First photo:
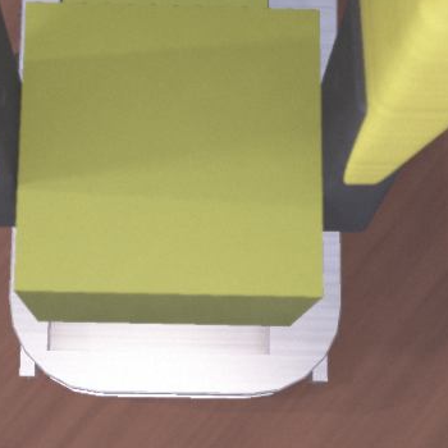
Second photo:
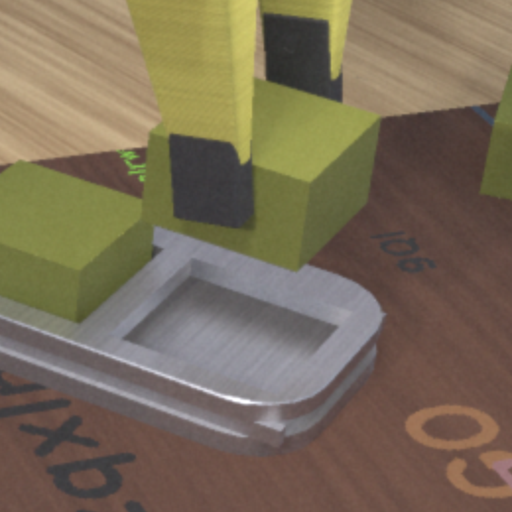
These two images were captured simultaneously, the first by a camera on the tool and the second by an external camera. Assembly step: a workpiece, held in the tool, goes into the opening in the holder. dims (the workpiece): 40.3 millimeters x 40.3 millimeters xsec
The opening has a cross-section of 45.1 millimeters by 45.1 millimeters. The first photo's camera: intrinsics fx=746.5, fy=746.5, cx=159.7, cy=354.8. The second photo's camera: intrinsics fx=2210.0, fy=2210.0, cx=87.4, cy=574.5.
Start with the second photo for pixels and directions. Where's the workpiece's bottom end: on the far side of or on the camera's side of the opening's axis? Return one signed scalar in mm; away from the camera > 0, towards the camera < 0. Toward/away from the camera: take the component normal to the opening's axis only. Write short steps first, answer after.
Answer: The second photo: leading end at (255, 211), opening at (232, 323)
The first photo: leading end at (166, 202), opening at (160, 244)
Let g be the gap along the axis, d the offset away from the second photo's camera, and s the offset to the right in the second photo
s ≈ 1.9 mm
In the second photo it looks 26.6 mm out along the axis: 0.86 g + 0.52 d = 26.6
In the first photo it looks 0.3 mm across the axis (right is positive): 0.9 d + 0.44 s = 0.3
Solving: g = 31.3 mm, d = -0.6 mm
Final answer: -0.6
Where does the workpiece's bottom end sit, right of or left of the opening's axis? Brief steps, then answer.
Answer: Leading end at (255, 211), opening at (232, 323)
Gap along the axis ≈ 31.5 mm
Pushed straight in, it lands at (240, 325)
Its miss has a component of 7.9 px right
Scale that way ≈ 4.08 px/mm
Offset = 7.9 / 4.08 = 1.9 mm
Final answer: Right
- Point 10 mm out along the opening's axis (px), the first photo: (161, 229)
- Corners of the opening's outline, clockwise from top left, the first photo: (54, 136), (269, 142), (269, 354), (46, 350)
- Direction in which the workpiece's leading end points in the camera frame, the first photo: [-0.02, 0.13, 0.99]
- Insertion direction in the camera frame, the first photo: [-0.02, 0.13, 0.99]
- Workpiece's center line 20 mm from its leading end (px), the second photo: (265, 134)
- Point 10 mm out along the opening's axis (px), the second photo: (237, 287)
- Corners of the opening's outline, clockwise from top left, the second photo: (108, 334), (192, 257), (352, 312), (276, 394)
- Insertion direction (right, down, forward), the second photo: [-0.07, 0.78, 0.62]
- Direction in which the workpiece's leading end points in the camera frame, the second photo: [-0.07, 0.78, 0.62]
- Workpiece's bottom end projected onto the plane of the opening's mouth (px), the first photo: (161, 253)
